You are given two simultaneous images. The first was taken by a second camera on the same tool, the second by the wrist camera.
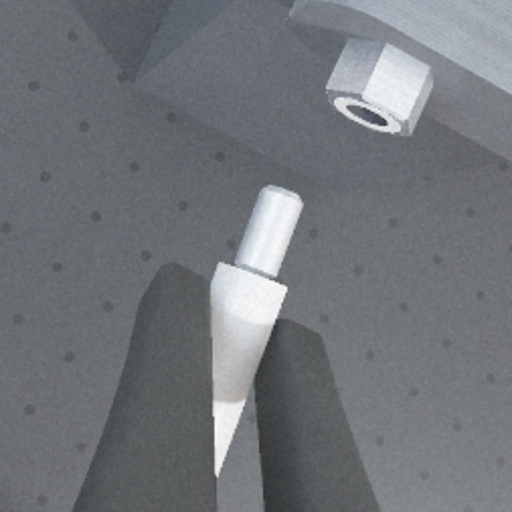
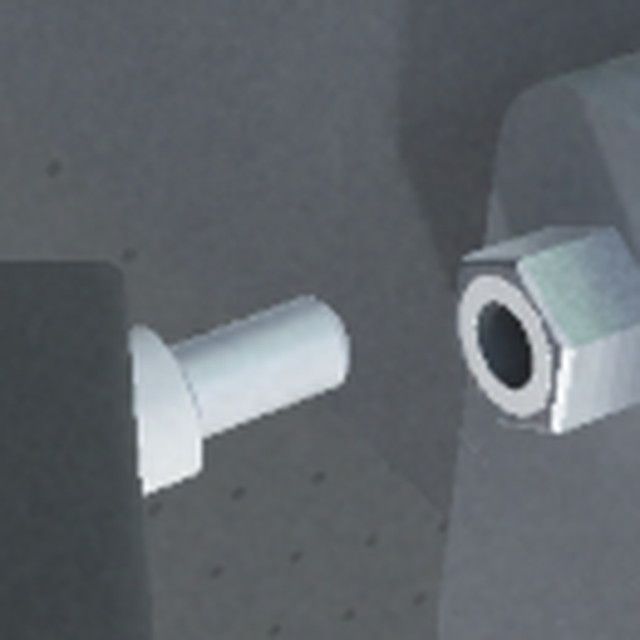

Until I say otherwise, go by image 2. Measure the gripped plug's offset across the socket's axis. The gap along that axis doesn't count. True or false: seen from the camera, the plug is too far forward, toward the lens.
True
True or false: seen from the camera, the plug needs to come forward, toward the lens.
False
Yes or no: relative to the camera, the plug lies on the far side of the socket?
No
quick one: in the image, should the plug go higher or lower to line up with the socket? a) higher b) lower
b
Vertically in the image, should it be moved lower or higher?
Lower
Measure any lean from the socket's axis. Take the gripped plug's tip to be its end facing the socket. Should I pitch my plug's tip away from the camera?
Yes.
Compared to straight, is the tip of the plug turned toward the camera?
Yes
